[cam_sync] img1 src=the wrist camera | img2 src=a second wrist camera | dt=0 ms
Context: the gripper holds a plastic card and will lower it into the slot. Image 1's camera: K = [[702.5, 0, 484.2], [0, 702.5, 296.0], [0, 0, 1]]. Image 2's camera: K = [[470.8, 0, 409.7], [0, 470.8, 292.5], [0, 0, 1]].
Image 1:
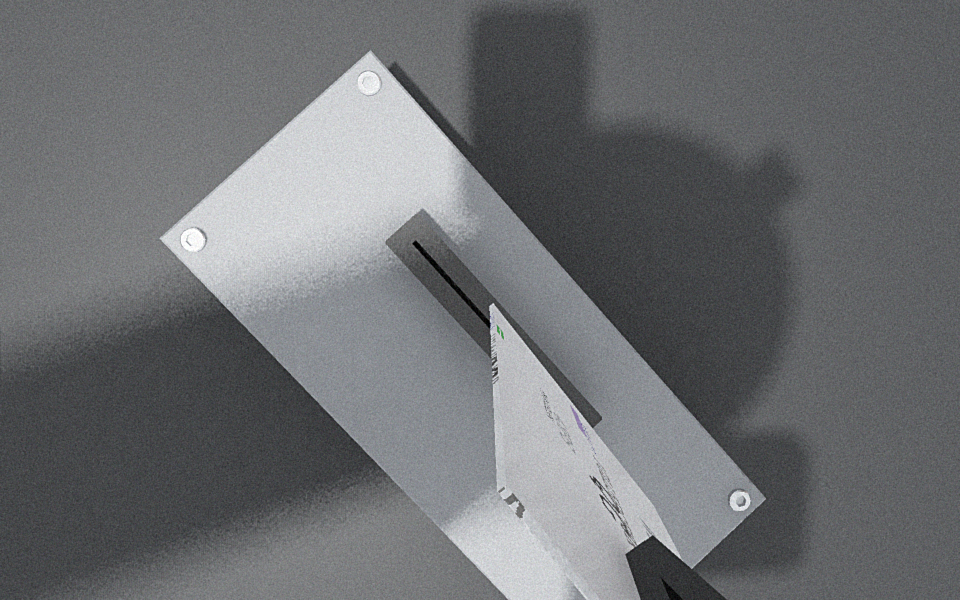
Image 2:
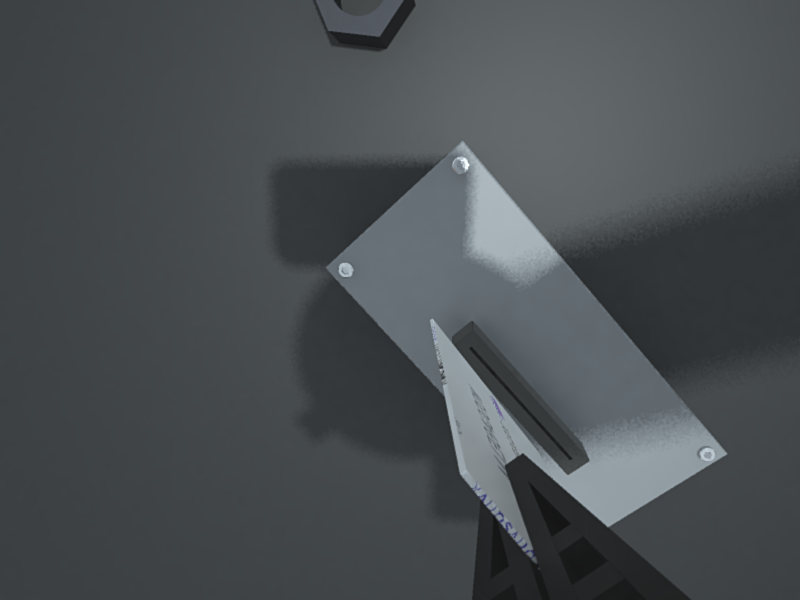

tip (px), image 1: (573, 407)
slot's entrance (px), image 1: (496, 332)
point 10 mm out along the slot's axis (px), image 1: (502, 337)
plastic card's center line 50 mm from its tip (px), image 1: (620, 525)
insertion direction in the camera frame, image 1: [-0.10, -0.06, 0.99]
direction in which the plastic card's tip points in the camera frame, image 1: [0.00, -0.15, 0.99]
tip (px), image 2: (485, 387)
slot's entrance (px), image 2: (521, 404)
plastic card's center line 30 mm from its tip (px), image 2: (504, 431)
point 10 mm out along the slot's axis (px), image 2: (525, 419)
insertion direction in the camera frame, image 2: [0.10, -0.24, 0.96]
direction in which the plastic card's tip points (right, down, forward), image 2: [0.00, -0.15, 0.99]
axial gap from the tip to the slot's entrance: 17 mm
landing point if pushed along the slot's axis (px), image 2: (482, 366)
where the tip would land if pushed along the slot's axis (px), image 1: (556, 391)
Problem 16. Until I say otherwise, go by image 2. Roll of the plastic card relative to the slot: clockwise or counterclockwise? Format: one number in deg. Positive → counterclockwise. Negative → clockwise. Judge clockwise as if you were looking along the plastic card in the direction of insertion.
-4
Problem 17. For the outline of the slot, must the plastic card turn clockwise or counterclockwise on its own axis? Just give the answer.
counterclockwise
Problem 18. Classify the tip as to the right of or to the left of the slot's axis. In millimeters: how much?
left, 10 mm
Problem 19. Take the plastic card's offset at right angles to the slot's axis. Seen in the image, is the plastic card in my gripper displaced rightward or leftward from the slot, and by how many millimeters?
Leftward, 10 mm
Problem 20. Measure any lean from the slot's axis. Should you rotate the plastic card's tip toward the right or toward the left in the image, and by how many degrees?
Toward the right, 7°
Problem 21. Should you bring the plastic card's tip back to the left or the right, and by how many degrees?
The right, 7°
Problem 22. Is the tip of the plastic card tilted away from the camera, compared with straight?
Yes
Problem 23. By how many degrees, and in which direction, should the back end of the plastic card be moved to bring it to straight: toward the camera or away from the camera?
4°, away from the camera
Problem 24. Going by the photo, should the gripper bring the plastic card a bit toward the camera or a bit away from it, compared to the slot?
A bit away from the camera, 16 mm.
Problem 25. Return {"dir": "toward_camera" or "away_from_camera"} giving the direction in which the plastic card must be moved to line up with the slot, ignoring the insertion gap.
{"dir": "away_from_camera"}
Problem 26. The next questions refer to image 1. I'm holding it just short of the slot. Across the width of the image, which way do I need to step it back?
To the left.
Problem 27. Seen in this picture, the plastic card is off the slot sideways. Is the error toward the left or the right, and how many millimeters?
Toward the right, 14 mm
